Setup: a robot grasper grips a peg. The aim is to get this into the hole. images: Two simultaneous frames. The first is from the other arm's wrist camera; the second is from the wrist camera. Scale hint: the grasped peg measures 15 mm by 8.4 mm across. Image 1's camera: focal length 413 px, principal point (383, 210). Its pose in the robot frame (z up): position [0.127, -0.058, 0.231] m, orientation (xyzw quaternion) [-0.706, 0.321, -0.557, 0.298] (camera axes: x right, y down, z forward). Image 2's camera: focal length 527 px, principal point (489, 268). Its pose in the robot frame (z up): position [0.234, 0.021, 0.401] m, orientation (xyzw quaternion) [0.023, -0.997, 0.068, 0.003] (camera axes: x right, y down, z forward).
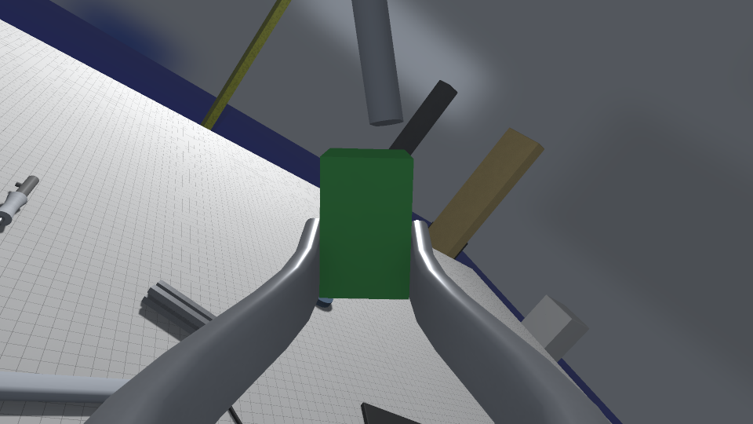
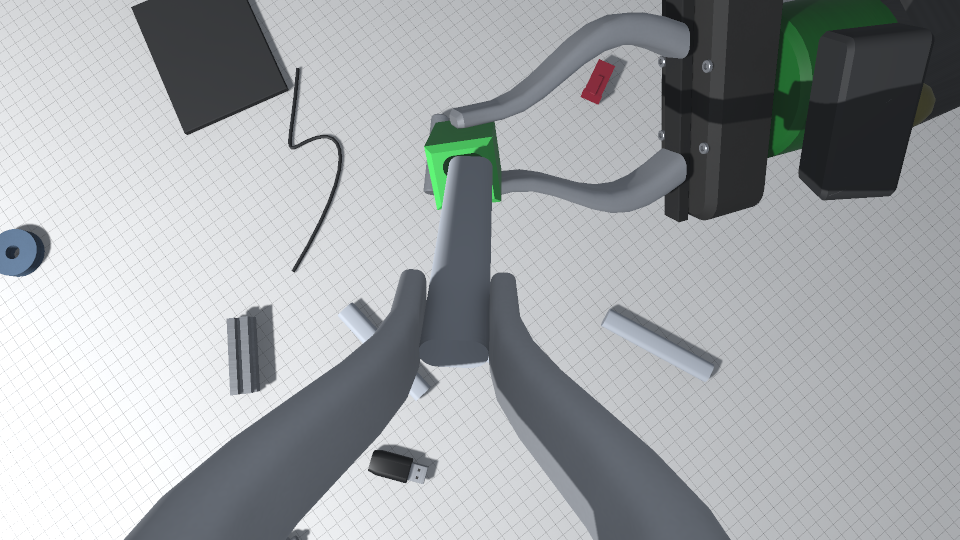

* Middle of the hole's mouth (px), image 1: (381, 149)
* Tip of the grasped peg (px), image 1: (387, 122)
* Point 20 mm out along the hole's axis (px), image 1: (382, 77)
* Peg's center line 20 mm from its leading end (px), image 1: (376, 48)
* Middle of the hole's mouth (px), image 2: (464, 166)
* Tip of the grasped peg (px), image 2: (470, 167)
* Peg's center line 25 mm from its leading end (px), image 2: (467, 205)
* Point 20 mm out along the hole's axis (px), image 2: (460, 184)
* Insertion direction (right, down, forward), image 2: [0.02, -0.47, 0.88]
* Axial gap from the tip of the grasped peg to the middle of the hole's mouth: 7.3 mm
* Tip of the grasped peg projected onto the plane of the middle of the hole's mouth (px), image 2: (471, 161)
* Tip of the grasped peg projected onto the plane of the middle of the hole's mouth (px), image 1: (386, 149)
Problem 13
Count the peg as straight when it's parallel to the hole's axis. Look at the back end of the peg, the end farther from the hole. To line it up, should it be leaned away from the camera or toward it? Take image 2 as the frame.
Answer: Toward it
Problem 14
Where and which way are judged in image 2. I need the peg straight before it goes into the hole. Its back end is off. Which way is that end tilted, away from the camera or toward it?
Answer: Away from the camera.
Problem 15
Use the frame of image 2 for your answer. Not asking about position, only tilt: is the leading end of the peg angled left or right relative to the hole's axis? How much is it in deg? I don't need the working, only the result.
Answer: 2.2° left
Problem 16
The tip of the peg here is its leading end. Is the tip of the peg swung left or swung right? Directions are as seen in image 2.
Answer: It's swung left.
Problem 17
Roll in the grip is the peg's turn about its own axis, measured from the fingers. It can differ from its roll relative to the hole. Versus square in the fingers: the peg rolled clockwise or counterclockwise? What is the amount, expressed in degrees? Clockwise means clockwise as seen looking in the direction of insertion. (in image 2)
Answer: 0.1° counterclockwise
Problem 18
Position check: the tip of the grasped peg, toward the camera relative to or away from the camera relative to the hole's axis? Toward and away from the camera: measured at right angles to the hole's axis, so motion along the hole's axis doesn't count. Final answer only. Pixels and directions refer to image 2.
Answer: Toward
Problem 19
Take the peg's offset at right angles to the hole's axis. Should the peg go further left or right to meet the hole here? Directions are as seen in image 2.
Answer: left
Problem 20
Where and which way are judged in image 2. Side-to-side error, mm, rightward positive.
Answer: 2.3 mm
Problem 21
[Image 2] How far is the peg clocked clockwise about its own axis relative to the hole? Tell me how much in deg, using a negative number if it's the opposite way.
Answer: 11.3
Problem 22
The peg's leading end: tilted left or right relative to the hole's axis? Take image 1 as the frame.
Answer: Right
